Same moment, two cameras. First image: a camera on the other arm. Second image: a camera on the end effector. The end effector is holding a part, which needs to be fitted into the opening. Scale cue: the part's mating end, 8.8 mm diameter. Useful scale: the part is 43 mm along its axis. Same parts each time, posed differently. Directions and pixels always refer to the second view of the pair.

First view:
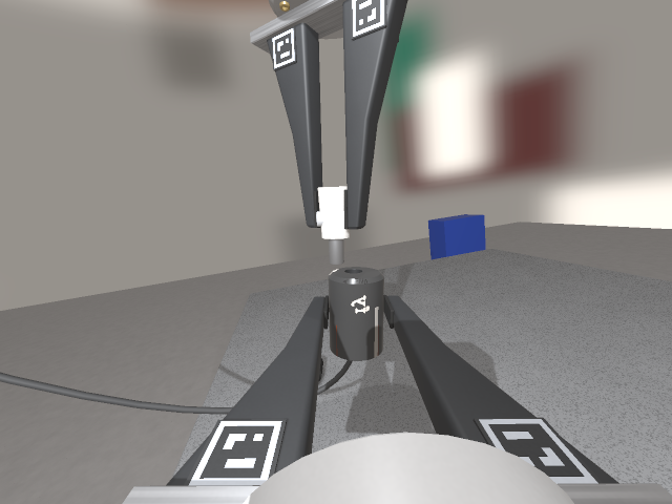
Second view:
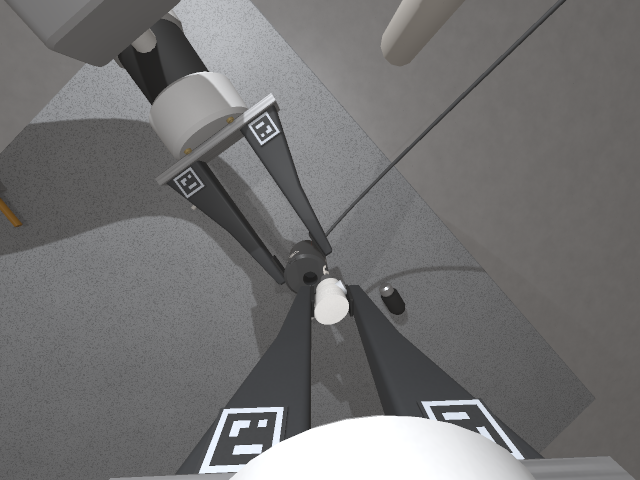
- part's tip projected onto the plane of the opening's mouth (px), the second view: (326, 278)

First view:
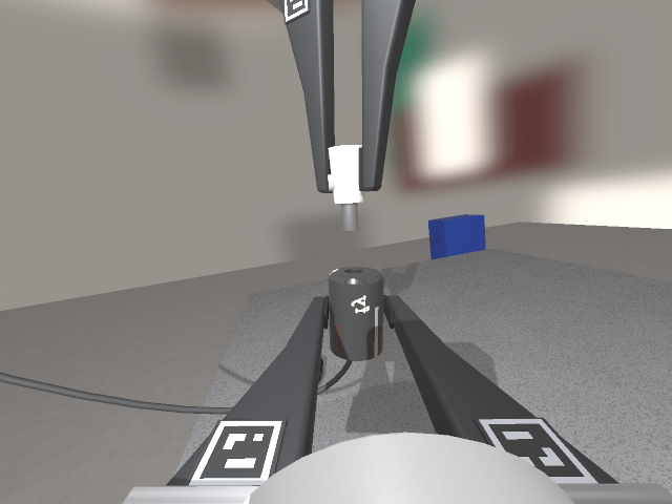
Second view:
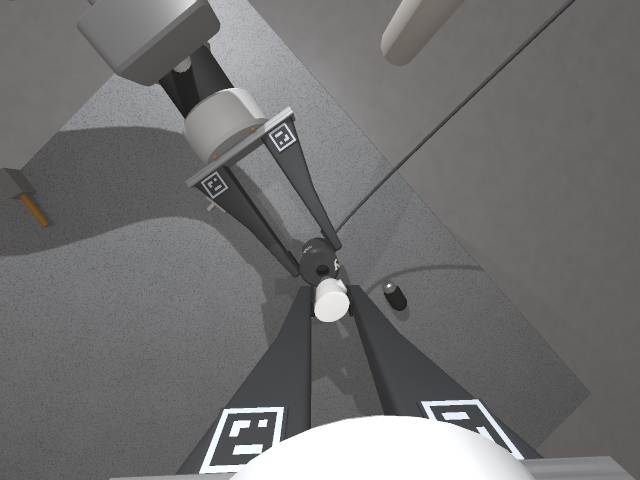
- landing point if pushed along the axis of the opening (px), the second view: (325, 270)

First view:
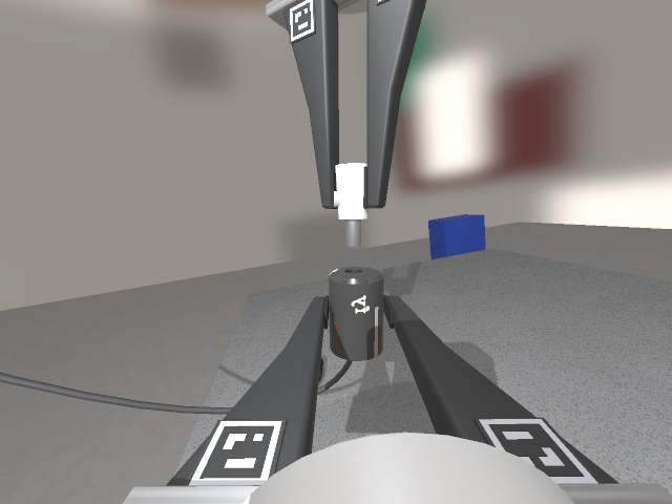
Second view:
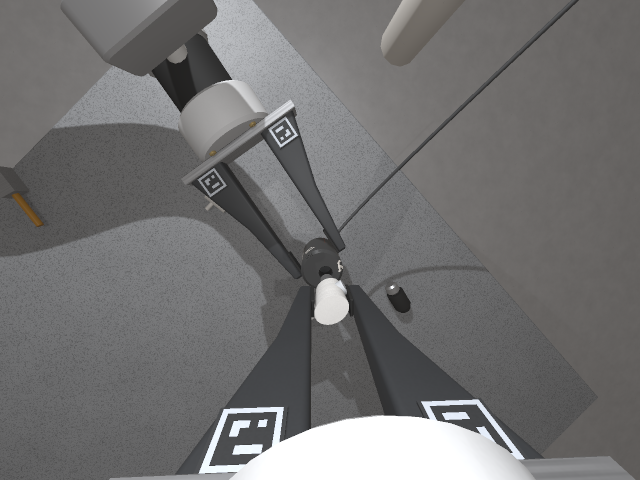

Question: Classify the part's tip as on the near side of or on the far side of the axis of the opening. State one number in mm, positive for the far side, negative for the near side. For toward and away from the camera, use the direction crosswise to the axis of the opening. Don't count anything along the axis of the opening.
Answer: 0.0
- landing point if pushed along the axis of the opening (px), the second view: (325, 272)

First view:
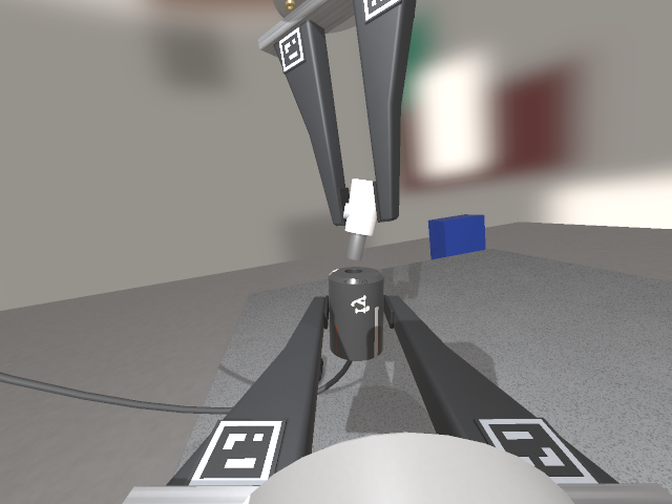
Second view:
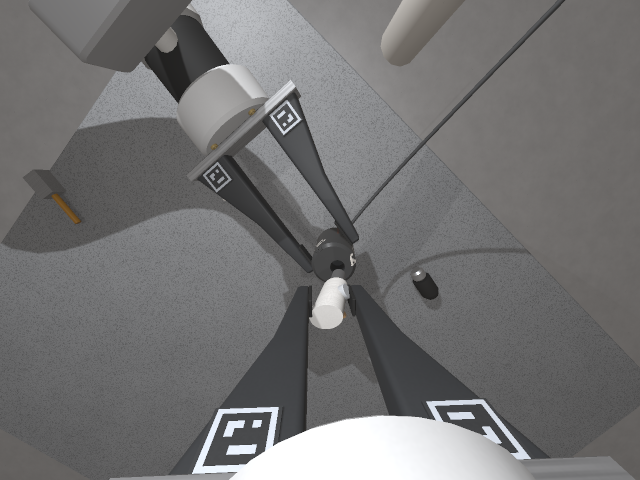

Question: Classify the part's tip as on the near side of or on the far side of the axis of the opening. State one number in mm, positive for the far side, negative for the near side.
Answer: +2.4
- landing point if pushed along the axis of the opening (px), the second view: (339, 270)
